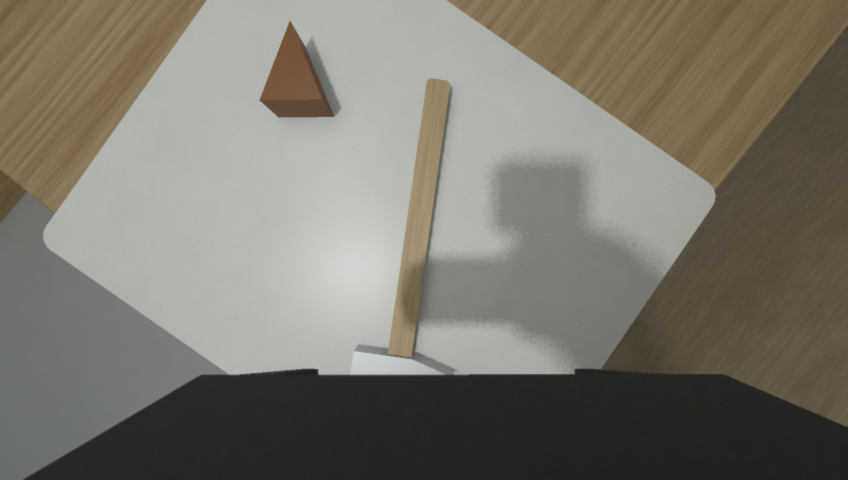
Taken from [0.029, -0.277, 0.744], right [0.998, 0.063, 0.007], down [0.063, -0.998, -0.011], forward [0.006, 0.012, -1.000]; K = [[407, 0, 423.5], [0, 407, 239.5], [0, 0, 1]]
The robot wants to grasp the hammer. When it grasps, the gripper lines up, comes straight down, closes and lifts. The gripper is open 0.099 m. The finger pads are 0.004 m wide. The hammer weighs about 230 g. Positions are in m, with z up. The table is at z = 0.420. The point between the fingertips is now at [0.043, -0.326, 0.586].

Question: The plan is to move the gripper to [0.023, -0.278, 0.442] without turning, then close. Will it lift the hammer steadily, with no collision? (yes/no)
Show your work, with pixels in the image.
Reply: Open fingertips: [345, 245] and [479, 245]
Their height above the table: 0.022 m
Way in: clear.
Between the pads: nothing. They close 0.007 m short of it.
Answer: no

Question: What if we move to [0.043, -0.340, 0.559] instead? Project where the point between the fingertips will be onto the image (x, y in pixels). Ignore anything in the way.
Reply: [441, 386]

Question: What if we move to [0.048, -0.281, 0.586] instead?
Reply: [467, 258]

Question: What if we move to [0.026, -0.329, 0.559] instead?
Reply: [405, 359]

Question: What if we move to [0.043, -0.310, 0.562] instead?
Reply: [445, 319]
